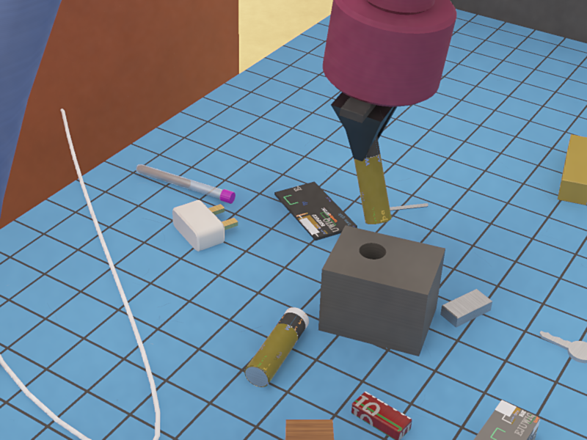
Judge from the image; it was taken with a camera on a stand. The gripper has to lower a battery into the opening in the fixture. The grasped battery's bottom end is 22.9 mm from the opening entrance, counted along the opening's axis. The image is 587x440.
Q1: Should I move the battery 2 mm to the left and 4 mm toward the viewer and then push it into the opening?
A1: No. Tilt the battery's top 15 deg to the right and 21 deg toward the viewer, pivoting on its lower end. Then make that move, and guide it straight in.
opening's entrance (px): (372, 251)
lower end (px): (378, 221)
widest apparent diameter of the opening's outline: 27 px
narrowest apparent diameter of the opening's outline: 16 px
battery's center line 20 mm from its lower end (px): (373, 192)
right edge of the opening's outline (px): (386, 252)
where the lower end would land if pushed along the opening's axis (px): (375, 247)
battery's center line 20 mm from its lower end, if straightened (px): (380, 196)
